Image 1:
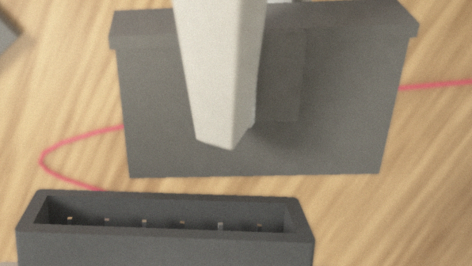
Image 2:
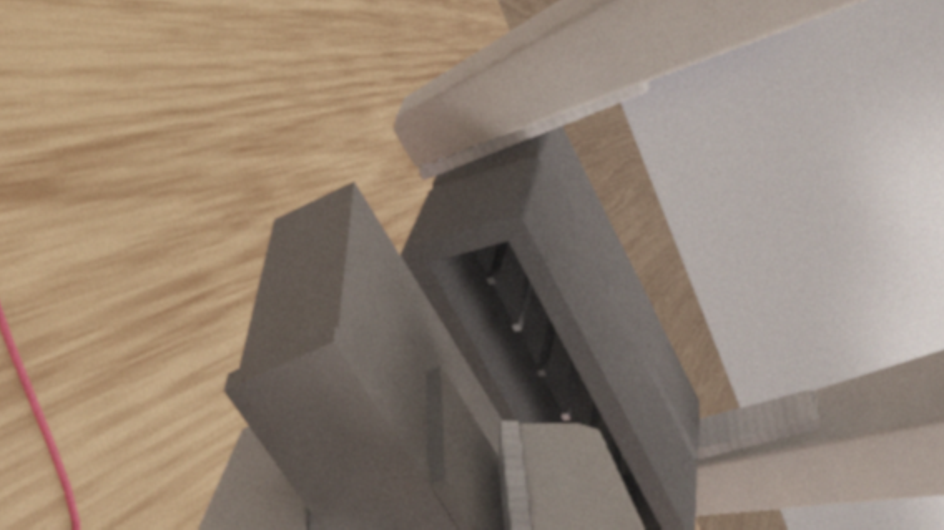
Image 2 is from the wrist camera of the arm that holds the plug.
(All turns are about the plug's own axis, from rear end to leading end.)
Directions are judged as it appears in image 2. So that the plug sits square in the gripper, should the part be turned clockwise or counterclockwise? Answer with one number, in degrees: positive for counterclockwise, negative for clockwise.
-28
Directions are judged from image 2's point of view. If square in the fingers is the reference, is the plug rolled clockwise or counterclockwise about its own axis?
Counterclockwise
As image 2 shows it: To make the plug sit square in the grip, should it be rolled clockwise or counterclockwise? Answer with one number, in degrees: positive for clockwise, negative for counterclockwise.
28
